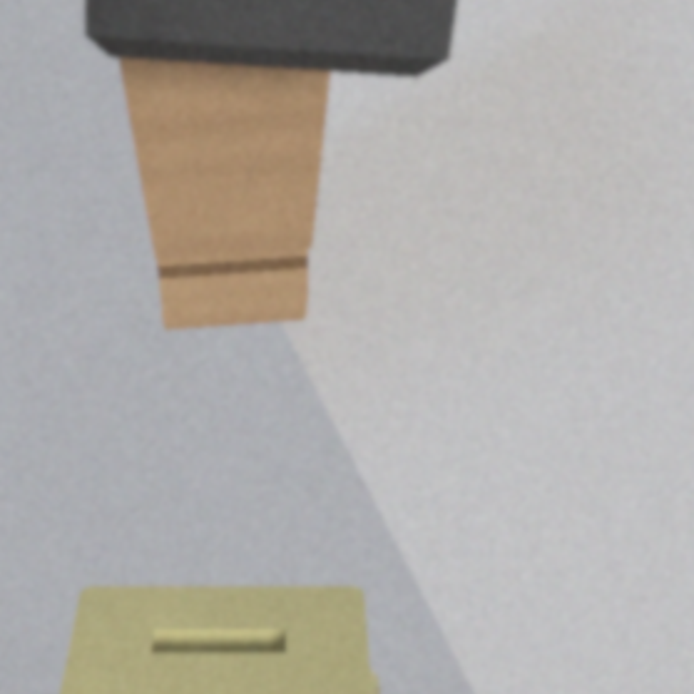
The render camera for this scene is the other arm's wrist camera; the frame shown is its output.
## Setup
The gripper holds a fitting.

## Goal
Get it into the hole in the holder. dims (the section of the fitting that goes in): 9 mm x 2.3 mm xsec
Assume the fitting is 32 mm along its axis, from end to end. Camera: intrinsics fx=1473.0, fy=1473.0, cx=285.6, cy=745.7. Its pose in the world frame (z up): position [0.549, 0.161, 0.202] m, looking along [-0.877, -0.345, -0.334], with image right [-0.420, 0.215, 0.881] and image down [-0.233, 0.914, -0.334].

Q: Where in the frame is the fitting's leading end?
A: x=234, y=313
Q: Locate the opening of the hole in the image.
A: x=219, y=641
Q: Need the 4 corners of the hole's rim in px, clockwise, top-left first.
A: x=154, y=629, x=285, y=629, x=285, y=653, x=151, y=653
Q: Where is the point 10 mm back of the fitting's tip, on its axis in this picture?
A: x=228, y=178
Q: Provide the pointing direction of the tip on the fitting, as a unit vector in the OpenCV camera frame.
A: [0.00, 0.52, 0.86]
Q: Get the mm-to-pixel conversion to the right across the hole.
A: 13.5
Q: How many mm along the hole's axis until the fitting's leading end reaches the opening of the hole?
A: 25 mm
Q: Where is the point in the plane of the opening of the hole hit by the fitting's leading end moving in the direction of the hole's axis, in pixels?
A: x=241, y=645
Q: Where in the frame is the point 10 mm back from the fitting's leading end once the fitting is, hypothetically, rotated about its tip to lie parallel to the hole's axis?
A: x=230, y=148
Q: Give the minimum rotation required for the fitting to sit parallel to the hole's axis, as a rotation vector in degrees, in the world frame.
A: [9, -4, -18]
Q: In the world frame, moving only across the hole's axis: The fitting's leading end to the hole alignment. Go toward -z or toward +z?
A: -z
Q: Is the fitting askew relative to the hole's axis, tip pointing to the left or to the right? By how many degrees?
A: 1 deg right
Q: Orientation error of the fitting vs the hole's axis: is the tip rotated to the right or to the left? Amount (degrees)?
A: 1 deg right
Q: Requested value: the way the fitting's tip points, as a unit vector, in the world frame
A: [-0.87, 0.18, -0.46]
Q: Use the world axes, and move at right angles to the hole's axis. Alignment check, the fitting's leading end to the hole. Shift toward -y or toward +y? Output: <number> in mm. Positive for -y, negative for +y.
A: +1
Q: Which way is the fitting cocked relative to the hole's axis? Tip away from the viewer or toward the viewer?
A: away
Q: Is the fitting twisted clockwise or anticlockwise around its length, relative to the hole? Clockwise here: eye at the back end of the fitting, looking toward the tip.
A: anticlockwise
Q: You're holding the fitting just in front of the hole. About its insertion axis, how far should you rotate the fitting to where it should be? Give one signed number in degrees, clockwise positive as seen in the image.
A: +6°
